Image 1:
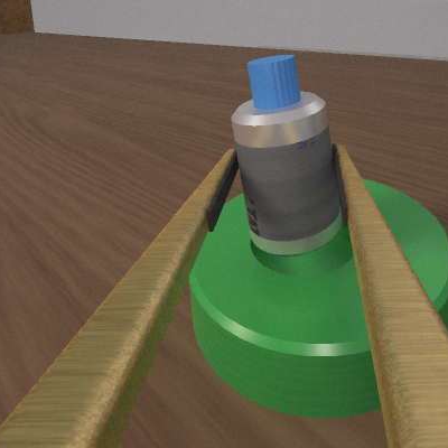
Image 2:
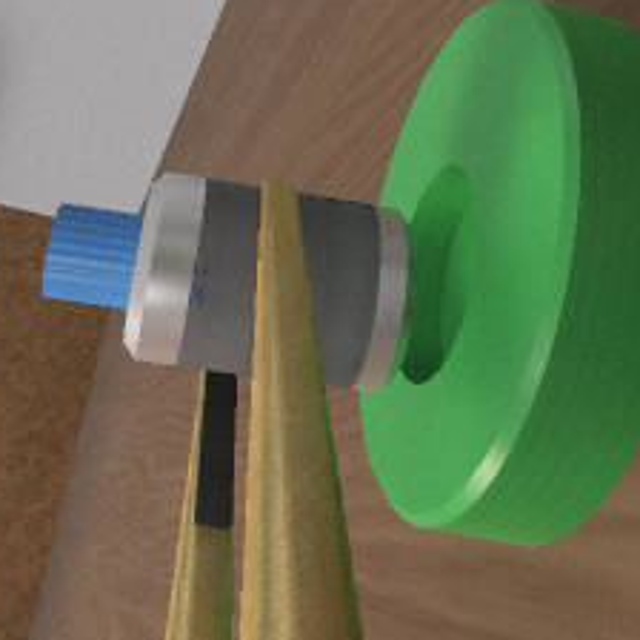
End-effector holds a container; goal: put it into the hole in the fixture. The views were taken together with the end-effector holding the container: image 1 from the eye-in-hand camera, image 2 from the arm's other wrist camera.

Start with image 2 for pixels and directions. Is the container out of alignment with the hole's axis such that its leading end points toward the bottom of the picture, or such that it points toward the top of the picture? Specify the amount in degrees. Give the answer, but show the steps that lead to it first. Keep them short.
Leading end at [396, 299]
30 mm back along its center line: [193, 269]
If it were straight, that would be at [197, 254]
The difference has a component of 15.9 px toward the bottom of the picture
At about 7.28 px/mm, that's 15.9 / 7.28 = 2.2 mm
Its back end leans asin(2.2 / 30) = 4° that way, so its leading end points toward the top of the picture
So: 4° up
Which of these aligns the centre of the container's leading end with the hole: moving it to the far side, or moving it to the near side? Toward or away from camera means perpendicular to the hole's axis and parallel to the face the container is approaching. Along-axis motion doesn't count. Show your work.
Image 2: leading end at [396, 299], hole at [432, 270]
Image 1: leading end at [297, 230], hole at [305, 236]
Let g be the gap along the axis, d the offset away from image 2's camera, and s the offset downward in image 2
s ≈ 5.2 mm
In image 2 it looks 4.3 mm out along the axis: 0.94 g + 0.34 d - 0.01 s = 4.3
In image 1 it looks -2.2 mm across the axis (right is positive): -0.59 d - 0.81 s = -2.2
Solving: g = 5.9 mm, d = -3.4 mm
So: far side
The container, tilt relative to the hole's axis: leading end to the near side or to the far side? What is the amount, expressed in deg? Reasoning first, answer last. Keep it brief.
If it were straight, the container would be seen about 72° from end-on
It's seen about 76° from end-on
Its back end leans 76 - 72 = 4° to the far side, so its leading end points to the near side
So: 4° to the near side
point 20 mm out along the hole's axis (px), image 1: [302, 173]
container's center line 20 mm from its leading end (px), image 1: [287, 163]
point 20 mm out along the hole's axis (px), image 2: [306, 241]
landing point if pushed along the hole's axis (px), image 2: [433, 308]
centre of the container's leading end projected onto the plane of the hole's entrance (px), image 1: [298, 249]
